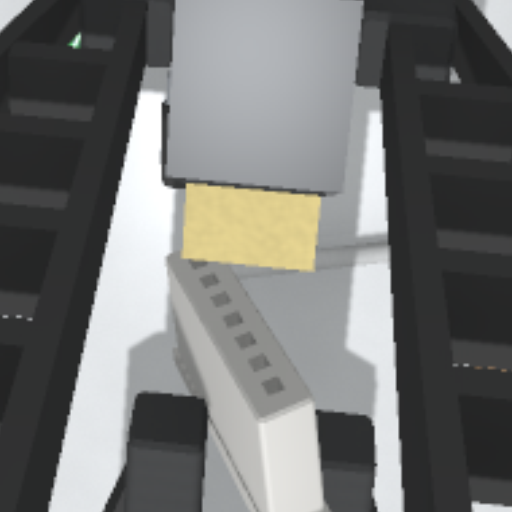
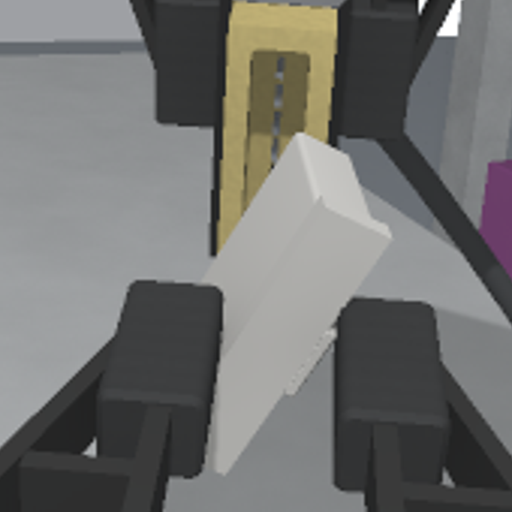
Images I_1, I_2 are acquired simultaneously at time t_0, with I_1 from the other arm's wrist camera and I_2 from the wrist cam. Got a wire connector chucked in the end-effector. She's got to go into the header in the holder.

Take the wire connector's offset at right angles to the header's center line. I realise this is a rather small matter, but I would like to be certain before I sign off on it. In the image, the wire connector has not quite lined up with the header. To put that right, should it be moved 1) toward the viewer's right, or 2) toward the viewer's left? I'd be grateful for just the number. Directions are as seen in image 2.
1
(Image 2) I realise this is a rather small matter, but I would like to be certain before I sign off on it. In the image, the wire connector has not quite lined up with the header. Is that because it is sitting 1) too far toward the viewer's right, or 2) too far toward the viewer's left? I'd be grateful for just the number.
2
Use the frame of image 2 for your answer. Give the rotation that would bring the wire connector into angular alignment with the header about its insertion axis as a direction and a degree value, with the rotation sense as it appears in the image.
anticlockwise 27 deg
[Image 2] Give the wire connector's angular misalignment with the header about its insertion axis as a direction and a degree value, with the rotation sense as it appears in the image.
clockwise 27 deg
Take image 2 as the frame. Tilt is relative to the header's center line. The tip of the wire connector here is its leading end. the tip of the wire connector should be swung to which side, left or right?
right
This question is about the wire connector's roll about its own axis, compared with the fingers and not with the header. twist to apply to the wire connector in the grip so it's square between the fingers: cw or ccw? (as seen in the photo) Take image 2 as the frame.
ccw
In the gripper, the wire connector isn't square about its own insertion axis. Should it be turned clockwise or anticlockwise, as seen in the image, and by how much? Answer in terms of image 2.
anticlockwise, 27°
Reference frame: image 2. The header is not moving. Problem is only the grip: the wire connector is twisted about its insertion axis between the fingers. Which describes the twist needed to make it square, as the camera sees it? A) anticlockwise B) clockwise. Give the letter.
A
